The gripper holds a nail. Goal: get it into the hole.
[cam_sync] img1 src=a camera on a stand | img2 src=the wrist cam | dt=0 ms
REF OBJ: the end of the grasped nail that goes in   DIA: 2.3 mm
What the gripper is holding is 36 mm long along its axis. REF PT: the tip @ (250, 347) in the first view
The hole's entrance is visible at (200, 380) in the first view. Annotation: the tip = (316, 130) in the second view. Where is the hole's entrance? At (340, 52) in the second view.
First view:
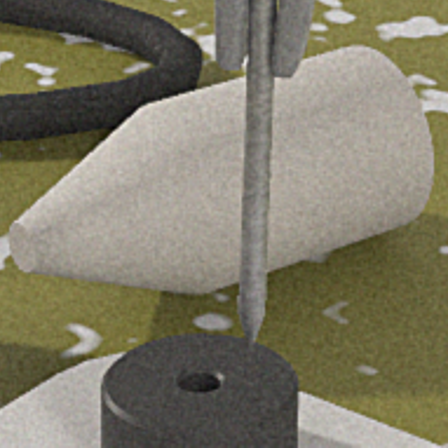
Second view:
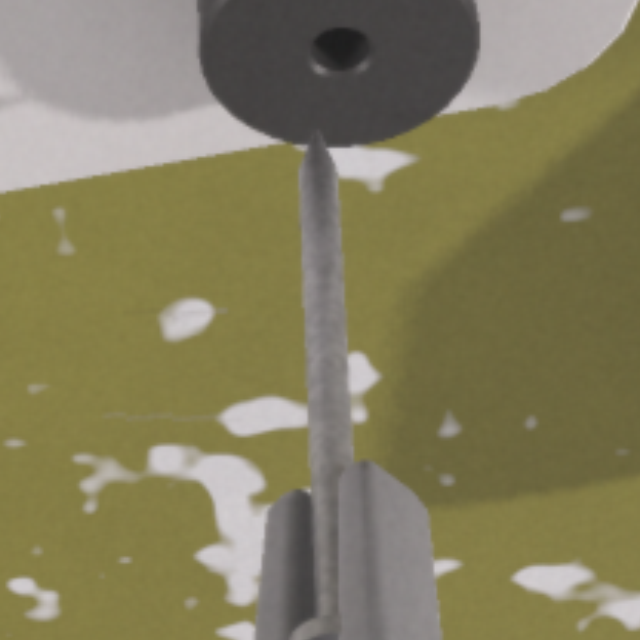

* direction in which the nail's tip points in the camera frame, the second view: [-0.04, -0.69, 0.73]
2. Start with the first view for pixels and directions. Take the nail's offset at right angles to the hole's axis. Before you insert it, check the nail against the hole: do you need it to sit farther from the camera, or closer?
Closer
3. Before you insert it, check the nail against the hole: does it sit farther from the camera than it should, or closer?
Farther
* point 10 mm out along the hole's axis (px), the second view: (351, 172)
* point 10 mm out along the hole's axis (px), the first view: (200, 276)
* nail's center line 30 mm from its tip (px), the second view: (336, 550)
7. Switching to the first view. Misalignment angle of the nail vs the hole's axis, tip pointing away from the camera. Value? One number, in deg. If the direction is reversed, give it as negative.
0.5
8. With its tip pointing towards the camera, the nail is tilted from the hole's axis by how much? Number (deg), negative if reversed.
-0.5
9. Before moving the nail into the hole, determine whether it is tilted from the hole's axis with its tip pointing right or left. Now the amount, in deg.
left, 1.2 degrees
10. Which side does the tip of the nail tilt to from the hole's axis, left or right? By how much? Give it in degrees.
left, 1.2 degrees
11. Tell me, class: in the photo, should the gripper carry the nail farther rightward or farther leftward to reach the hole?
It should carry it farther leftward.
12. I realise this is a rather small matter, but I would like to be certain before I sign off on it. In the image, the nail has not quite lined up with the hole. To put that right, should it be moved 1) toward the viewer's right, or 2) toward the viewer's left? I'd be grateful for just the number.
2
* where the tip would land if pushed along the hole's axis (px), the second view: (314, 105)
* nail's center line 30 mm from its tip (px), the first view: (262, 27)
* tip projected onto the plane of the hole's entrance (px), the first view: (250, 370)
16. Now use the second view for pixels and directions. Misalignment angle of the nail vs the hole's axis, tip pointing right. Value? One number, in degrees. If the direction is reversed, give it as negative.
1.2
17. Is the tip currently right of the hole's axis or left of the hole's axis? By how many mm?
left, 1.8 mm
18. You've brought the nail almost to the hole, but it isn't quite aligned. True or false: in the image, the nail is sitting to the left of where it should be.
True
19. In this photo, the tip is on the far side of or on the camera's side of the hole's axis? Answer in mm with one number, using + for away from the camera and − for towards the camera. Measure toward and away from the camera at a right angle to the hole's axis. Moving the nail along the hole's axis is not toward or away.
4.2
